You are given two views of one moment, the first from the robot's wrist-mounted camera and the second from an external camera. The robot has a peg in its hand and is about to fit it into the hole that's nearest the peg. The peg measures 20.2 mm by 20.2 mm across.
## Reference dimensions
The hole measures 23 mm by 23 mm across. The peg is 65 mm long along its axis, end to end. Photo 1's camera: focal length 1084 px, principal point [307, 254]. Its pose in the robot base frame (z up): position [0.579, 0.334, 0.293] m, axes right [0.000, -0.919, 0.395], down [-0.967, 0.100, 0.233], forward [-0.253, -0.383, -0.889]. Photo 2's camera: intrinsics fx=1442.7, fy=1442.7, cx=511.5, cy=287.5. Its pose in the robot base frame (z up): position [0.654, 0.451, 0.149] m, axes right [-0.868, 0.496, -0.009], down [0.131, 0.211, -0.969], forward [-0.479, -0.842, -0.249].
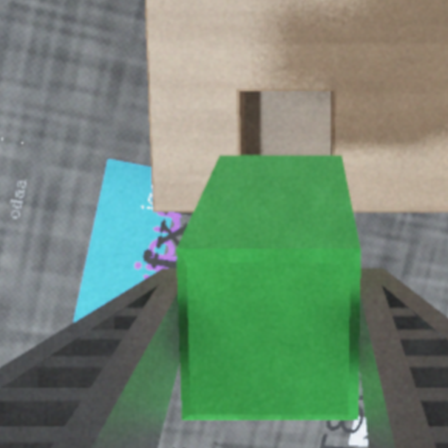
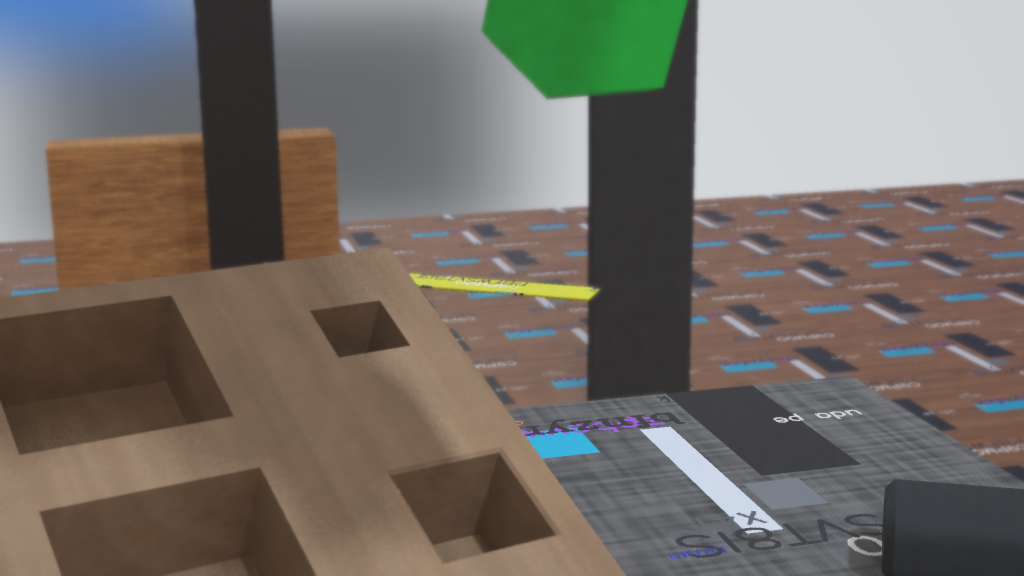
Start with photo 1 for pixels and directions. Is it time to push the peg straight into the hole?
Yes. It's lined up and straight, so push it straight in.
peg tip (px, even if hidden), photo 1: [281, 213]
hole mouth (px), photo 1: [286, 138]
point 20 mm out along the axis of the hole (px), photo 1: [284, 151]
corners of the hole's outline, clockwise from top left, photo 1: [239, 91], [332, 91], [332, 183], [240, 183]
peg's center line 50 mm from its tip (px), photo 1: [272, 300]
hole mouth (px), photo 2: [473, 502]
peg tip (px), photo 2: [569, 66]
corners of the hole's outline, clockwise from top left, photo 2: [391, 472], [499, 449], [557, 532], [444, 560]
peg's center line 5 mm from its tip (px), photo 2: [576, 35]
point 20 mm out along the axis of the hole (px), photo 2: [493, 419]
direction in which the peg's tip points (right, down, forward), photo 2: [-0.19, 0.81, 0.56]
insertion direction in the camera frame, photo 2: [-0.19, 0.81, 0.56]
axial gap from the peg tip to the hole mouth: 89.1 mm
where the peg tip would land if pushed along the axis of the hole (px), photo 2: [467, 500]
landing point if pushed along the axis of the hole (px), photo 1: [289, 135]
